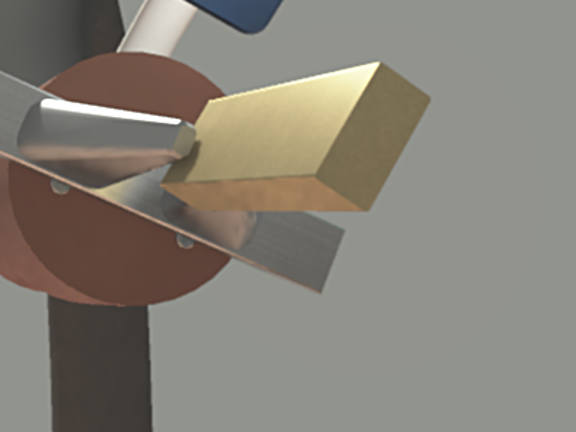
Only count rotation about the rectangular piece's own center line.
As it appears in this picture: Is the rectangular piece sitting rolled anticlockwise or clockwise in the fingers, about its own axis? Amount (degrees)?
clockwise, 8.1°

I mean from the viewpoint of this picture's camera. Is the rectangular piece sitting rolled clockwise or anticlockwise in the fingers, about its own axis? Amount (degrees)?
clockwise, 8.1°
